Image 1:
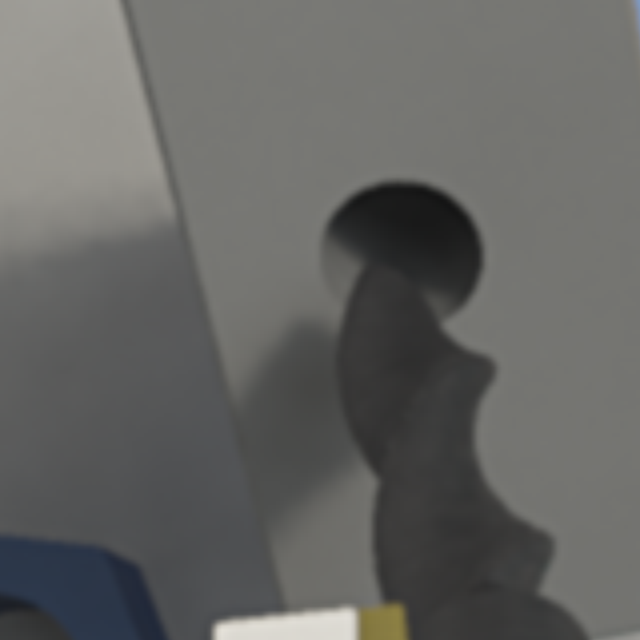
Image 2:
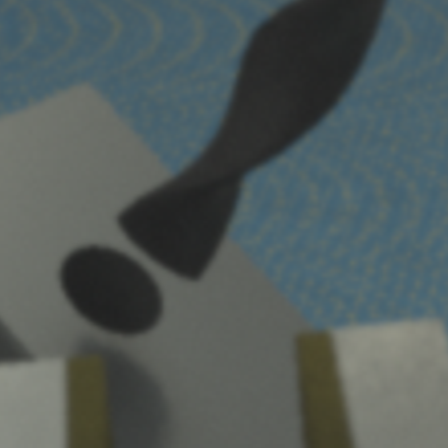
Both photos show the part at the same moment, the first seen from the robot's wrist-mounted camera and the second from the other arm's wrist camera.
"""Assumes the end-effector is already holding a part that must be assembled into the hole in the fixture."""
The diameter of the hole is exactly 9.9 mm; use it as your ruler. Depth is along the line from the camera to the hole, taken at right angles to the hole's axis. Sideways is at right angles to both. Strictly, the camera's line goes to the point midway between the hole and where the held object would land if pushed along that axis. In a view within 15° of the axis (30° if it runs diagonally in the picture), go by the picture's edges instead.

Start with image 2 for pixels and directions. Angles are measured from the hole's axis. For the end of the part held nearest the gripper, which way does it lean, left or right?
right
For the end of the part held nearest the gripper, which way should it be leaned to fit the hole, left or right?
left
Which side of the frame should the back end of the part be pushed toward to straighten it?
Left
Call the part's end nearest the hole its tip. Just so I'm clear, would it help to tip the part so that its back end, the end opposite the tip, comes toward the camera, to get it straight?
Yes
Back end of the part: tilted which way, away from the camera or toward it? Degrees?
Away from the camera, 6°
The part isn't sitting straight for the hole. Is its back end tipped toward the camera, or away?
Away
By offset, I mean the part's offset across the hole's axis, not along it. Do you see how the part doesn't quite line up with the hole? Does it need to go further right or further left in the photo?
It needs to go further left.
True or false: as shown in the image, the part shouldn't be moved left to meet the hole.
False
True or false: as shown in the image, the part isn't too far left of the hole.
True
